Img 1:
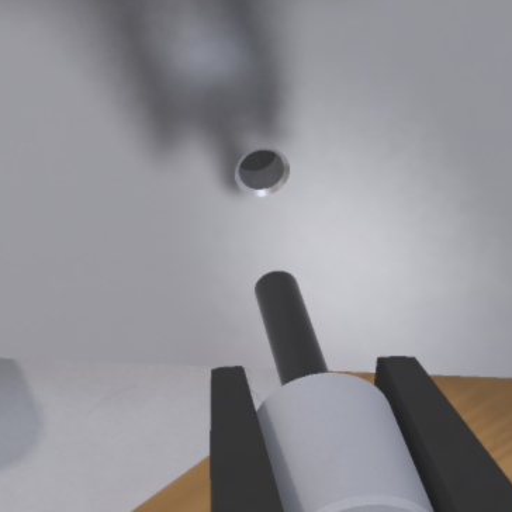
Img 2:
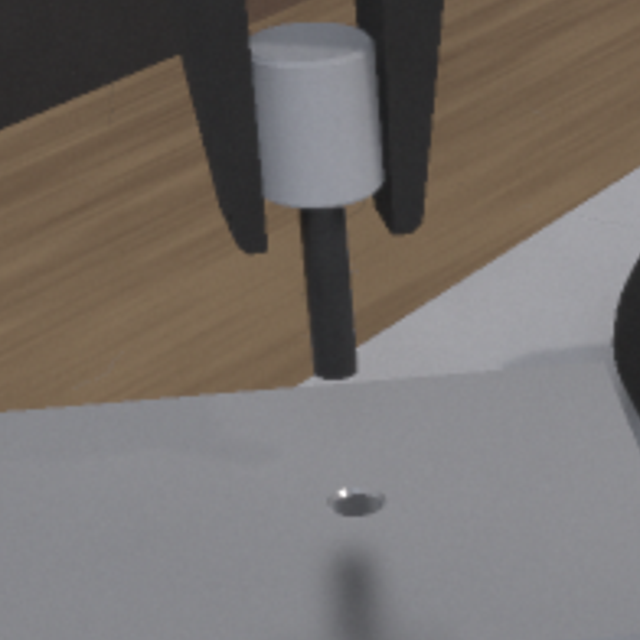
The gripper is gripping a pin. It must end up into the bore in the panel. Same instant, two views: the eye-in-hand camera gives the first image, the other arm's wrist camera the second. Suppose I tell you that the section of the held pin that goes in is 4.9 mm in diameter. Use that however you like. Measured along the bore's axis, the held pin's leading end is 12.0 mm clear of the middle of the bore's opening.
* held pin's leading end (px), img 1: (276, 288)
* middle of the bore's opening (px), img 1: (262, 172)
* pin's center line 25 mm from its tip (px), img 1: (330, 457)
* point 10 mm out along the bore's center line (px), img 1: (278, 217)
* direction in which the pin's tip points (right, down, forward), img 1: [-0.06, -0.45, 0.89]
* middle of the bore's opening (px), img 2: (356, 501)
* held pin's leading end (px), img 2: (335, 370)
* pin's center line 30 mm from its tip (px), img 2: (312, 98)
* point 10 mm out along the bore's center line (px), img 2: (349, 419)
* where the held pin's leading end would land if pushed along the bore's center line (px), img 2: (344, 468)
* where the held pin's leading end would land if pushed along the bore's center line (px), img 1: (257, 229)
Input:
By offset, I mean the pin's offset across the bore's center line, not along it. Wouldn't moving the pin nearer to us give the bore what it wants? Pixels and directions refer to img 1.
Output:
Yes
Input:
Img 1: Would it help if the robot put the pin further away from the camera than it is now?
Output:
No
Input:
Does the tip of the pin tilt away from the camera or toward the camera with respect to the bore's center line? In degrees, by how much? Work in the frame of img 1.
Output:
0 degrees
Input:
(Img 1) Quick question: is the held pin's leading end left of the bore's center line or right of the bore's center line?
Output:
left
